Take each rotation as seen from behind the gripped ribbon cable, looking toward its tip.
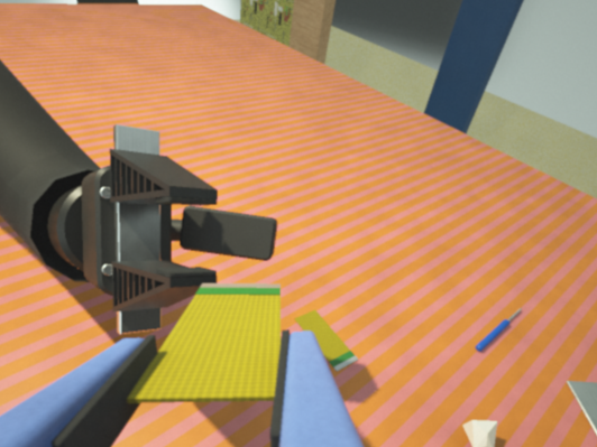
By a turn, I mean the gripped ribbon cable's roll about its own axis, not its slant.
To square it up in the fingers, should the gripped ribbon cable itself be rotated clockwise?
no
